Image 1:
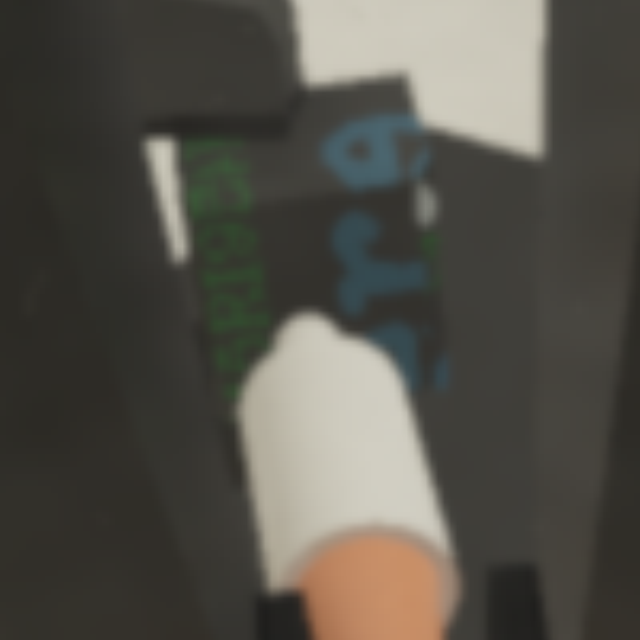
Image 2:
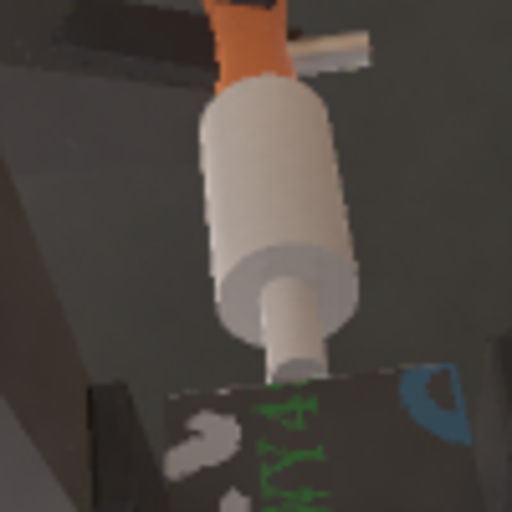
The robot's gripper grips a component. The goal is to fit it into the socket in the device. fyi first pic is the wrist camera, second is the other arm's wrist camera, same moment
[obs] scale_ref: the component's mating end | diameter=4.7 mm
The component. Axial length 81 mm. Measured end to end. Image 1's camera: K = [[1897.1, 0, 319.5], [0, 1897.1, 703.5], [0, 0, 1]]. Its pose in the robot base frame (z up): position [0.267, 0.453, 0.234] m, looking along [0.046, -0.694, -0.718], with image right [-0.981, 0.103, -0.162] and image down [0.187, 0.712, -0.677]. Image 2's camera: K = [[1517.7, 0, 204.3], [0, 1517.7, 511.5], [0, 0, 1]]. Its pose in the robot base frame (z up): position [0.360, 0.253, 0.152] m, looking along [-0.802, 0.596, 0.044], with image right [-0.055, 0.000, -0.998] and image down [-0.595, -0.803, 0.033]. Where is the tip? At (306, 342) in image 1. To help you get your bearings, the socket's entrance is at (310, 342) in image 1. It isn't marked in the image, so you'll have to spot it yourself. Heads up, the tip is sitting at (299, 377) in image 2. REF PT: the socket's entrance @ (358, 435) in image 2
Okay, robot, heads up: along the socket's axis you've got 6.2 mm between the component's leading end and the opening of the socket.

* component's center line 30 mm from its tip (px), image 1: (363, 584)

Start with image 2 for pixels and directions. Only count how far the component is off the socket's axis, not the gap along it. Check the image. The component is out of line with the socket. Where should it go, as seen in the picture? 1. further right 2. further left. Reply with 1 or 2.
1
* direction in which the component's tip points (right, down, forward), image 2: [0.06, 0.78, -0.62]
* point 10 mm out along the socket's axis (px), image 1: (320, 412)

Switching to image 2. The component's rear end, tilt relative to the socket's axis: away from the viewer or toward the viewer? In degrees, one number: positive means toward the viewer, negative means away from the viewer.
-3

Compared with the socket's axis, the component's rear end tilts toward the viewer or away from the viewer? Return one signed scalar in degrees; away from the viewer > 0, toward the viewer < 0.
3
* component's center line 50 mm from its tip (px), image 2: (248, 13)
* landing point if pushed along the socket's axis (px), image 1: (300, 300)
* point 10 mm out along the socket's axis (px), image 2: (343, 338)
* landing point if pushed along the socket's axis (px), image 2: (306, 438)
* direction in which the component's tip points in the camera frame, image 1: [-0.13, -0.66, 0.74]

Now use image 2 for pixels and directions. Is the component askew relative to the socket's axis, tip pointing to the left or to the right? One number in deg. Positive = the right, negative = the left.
1

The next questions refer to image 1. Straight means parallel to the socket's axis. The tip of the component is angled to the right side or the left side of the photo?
It is angled to the left side.

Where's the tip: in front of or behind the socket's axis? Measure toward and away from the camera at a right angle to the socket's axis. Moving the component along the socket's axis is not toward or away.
in front
